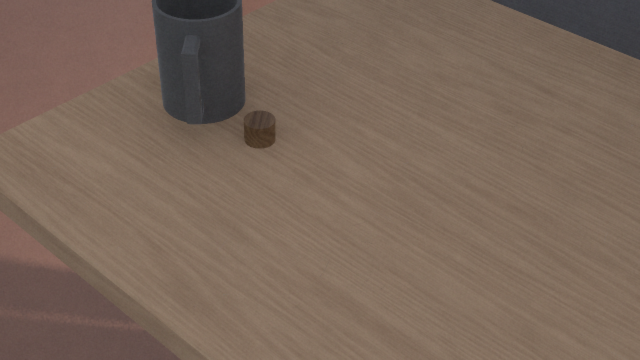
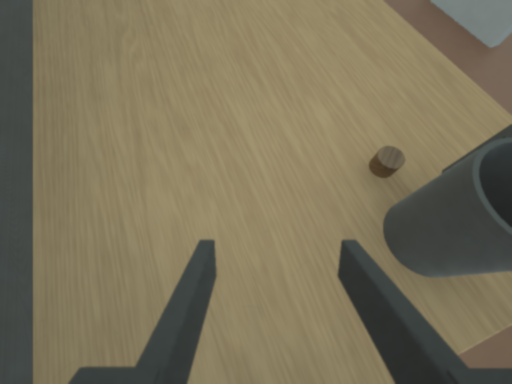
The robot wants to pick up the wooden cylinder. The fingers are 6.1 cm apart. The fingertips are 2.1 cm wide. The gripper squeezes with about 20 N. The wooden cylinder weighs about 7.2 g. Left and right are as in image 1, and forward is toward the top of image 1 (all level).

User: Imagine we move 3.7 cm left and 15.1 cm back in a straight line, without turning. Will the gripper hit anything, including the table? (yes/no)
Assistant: no
